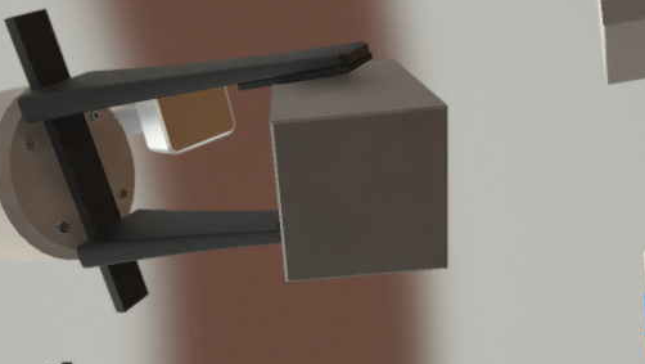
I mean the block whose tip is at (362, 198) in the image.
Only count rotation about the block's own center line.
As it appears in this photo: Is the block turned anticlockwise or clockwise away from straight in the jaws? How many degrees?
Clockwise, 9 deg
